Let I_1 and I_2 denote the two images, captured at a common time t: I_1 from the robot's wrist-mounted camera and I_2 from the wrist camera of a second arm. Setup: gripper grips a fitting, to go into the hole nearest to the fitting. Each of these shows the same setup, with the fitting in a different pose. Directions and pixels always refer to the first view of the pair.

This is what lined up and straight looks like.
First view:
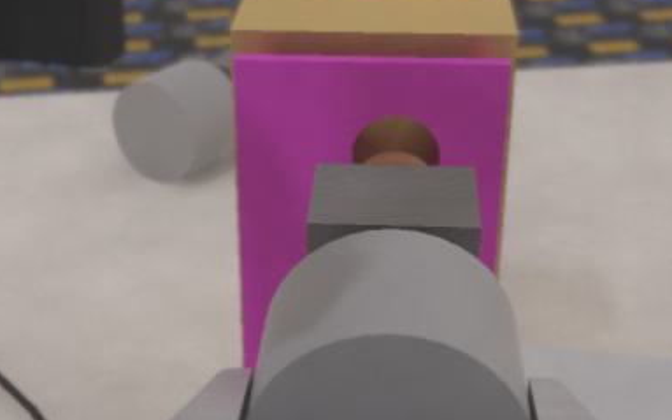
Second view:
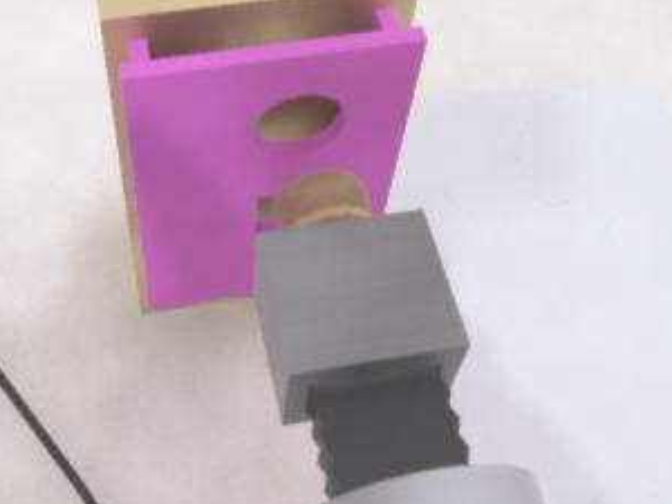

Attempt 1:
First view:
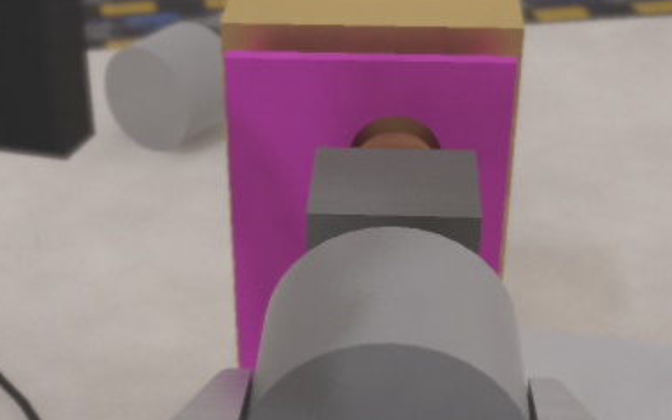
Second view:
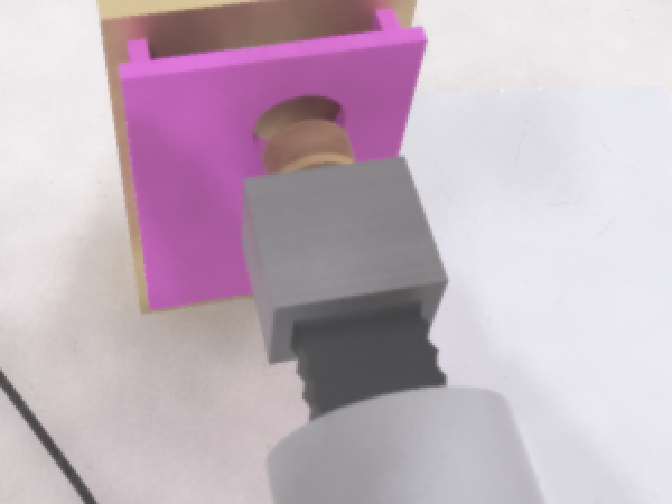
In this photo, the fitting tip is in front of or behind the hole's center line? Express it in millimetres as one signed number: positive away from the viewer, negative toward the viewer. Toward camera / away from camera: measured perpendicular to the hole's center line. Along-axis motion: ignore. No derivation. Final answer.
0.0
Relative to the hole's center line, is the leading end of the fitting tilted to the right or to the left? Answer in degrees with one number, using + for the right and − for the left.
0
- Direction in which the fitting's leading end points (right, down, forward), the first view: [0.06, -0.55, 0.83]
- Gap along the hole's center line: 4.3 mm
